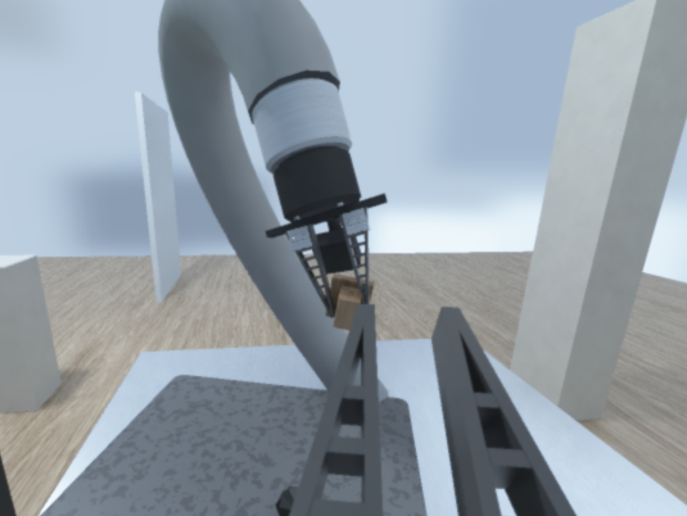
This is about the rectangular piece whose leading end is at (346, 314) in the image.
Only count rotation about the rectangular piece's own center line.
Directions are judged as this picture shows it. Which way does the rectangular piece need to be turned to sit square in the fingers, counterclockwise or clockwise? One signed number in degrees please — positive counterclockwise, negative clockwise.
27
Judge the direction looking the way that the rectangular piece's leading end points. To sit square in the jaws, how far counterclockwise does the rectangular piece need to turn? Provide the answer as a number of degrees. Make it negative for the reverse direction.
-27
